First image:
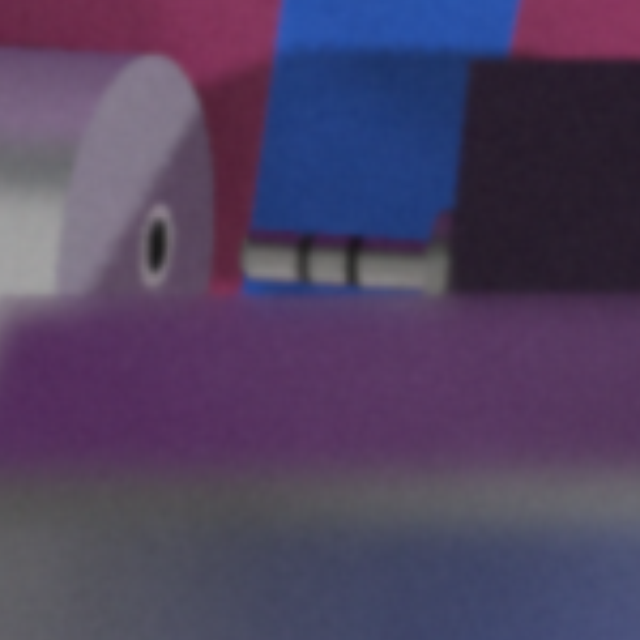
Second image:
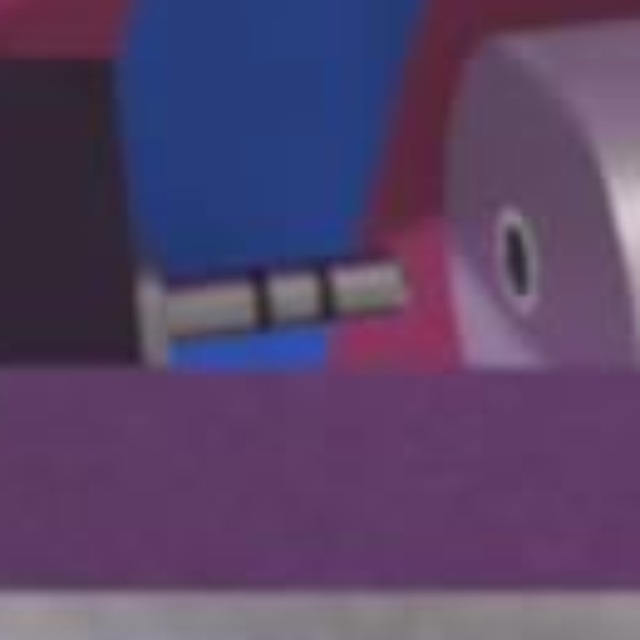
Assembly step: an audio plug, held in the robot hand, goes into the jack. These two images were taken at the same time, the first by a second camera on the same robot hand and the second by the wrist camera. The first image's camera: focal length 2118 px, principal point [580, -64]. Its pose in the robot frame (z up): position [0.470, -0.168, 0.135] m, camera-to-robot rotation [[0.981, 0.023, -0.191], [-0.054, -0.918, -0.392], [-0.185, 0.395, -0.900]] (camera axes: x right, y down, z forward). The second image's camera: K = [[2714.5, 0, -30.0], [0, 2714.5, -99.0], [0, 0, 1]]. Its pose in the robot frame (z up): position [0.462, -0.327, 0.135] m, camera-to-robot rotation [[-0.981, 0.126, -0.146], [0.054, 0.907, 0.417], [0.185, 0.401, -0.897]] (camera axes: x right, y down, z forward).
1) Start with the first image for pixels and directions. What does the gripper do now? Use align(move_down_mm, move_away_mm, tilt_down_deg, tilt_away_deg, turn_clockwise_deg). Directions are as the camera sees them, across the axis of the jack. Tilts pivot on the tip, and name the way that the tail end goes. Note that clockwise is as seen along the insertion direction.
align(-0.1, 0.2, 0, 0, 0)
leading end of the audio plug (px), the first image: [246, 253]
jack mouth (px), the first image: [156, 245]
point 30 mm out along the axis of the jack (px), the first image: [571, 274]
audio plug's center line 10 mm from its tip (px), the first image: [383, 263]
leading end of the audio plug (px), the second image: [400, 279]
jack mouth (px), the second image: [517, 261]
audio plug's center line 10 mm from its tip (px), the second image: [223, 303]
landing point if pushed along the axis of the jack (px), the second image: [518, 263]
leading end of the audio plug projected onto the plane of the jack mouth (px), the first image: [155, 246]
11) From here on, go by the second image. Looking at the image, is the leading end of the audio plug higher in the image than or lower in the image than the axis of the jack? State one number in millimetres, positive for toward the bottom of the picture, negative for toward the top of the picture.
+0.1
